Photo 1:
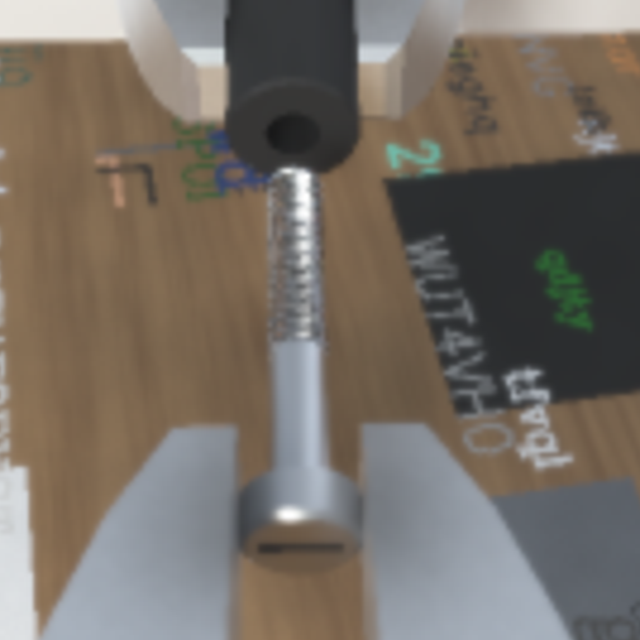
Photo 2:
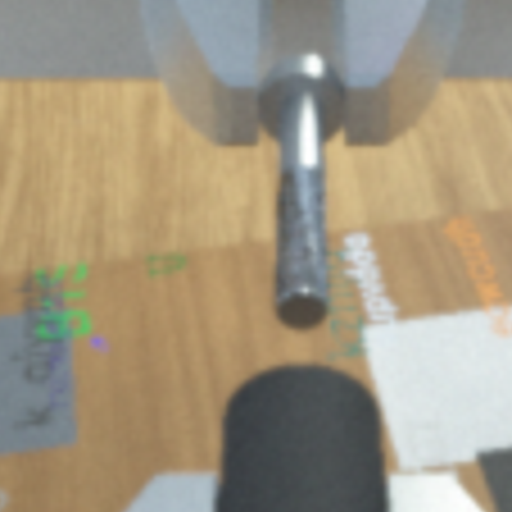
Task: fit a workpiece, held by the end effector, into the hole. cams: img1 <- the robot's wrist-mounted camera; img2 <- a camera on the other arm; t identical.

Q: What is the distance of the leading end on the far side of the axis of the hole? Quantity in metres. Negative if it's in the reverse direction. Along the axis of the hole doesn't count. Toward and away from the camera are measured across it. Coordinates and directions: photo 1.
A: -0.0026
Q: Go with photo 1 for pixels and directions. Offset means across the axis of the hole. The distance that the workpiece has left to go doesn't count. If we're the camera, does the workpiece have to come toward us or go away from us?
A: away from us
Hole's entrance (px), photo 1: x=293, y=134
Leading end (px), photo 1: x=294, y=185
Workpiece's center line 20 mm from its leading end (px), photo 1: x=298, y=407
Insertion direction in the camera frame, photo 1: [-0.02, -0.80, 0.60]
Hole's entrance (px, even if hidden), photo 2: x=302, y=418
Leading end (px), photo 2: x=301, y=311
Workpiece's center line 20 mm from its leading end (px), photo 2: x=301, y=156
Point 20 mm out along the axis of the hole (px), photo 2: x=302, y=241
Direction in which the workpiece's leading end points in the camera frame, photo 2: [0.00, 0.70, -0.72]
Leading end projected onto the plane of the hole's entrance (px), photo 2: x=301, y=390
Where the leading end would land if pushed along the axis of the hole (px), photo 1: x=293, y=109
